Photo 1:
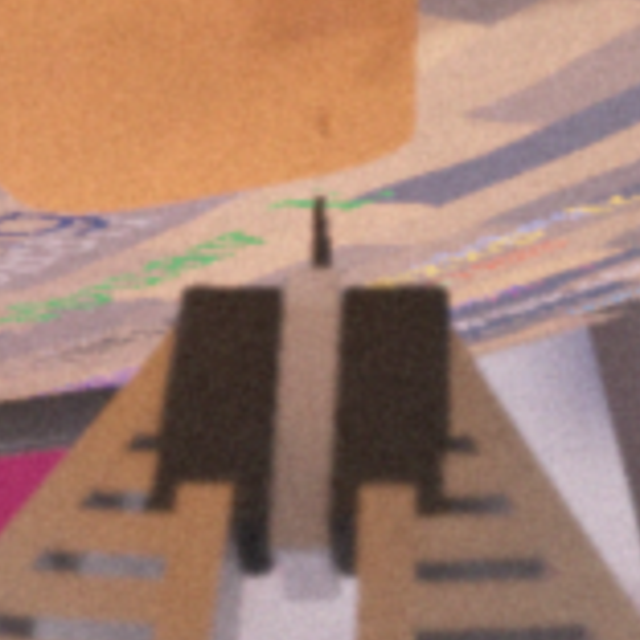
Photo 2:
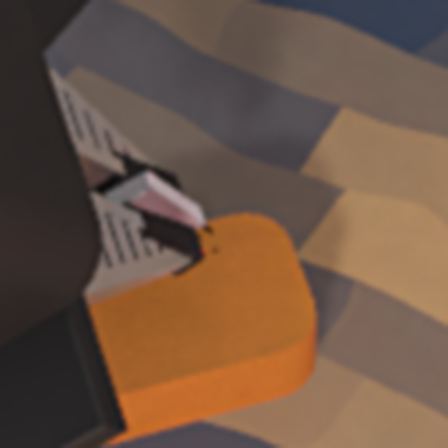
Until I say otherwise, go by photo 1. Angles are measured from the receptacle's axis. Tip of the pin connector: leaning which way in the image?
Right
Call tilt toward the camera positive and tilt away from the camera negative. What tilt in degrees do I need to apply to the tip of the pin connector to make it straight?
+26°
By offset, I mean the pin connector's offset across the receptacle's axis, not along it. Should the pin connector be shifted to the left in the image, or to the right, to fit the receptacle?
It should be shifted to the right.
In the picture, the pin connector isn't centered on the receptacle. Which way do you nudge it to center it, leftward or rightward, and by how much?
Rightward, 1.7 mm
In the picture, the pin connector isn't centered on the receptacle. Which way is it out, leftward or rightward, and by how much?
Leftward, 1.7 mm
